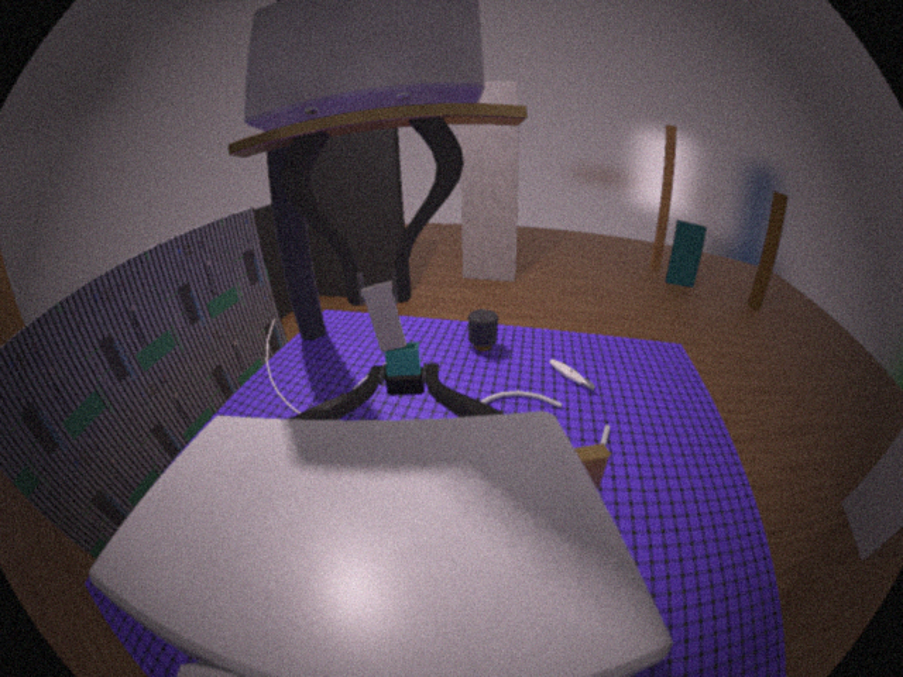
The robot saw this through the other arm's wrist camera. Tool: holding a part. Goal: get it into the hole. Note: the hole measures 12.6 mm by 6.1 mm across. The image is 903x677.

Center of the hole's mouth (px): [401, 346]
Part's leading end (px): [393, 347]
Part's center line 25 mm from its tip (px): [378, 295]
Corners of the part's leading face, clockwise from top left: [381, 348], [406, 341], [406, 346], [380, 352]
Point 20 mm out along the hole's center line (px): [397, 305]
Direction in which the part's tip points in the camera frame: [0.20, 0.90, 0.40]
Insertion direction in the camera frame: [0.04, 0.92, 0.39]
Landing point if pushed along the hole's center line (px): [394, 349]

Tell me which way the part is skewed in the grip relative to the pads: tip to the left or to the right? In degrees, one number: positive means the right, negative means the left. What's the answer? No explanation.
9

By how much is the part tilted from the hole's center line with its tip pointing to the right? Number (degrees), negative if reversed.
9

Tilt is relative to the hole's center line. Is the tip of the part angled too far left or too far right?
Too far right

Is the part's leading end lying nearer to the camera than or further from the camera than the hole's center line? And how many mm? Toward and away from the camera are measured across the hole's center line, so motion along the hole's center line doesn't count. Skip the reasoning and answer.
Nearer, 2.1 mm
